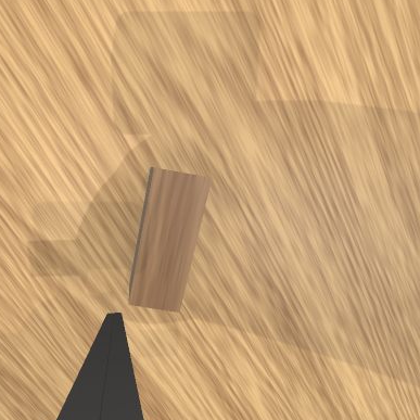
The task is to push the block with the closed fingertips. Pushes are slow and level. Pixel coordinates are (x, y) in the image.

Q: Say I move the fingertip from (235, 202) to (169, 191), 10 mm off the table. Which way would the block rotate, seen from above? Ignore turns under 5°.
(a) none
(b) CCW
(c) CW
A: b

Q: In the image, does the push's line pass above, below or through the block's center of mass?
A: Above it

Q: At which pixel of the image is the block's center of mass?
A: (164, 238)
